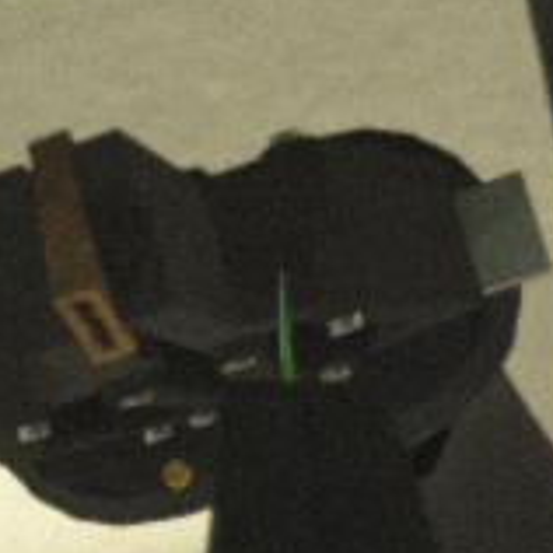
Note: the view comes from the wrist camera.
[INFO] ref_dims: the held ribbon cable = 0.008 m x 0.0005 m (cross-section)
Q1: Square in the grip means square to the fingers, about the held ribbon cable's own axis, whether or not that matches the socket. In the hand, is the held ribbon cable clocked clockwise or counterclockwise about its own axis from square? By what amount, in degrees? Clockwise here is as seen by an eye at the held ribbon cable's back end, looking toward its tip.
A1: 0°

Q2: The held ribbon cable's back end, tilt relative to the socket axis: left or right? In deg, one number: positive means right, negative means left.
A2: -5

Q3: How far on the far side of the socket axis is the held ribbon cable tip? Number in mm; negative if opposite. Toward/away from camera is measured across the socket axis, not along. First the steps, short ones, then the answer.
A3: Tip at [282, 306], socket at [96, 327]
Gap along the axis ≈ 3.3 mm
Pushed straight in, it lands at [276, 282]
Its miss has a component of 5.7 px to the near side
Scale that way ≈ 5.84 px/mm
Offset = 5.7 / 5.84 = 1.0 mm
Answer: -1.0

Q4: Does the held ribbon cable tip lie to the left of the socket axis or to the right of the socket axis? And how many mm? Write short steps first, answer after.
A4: Tip at [282, 306], socket at [96, 327]
Gap along the axis ≈ 3.3 mm
Pushed straight in, it lands at [276, 282]
Its miss has a component of 185.5 px right
Scale that way ≈ 9.3 px/mm
Offset = 185.5 / 9.3 = 19.9 mm
Answer: right, 19.9 mm

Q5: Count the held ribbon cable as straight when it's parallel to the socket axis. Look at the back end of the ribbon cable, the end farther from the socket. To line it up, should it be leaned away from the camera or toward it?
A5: Away

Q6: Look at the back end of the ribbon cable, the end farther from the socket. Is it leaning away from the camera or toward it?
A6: Toward it

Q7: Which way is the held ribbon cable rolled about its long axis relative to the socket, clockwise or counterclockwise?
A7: clockwise

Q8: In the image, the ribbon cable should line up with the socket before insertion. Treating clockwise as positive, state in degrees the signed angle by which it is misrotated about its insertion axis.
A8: +21°
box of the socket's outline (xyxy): [72, 300, 118, 352]
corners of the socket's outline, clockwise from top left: [72, 305], [87, 300], [118, 347], [104, 352]
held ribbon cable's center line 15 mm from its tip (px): [288, 364]
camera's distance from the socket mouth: 18.1 cm
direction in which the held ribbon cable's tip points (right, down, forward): [0.00, -0.52, 0.85]
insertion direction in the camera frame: [-0.18, -0.86, 0.49]
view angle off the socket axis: 52°
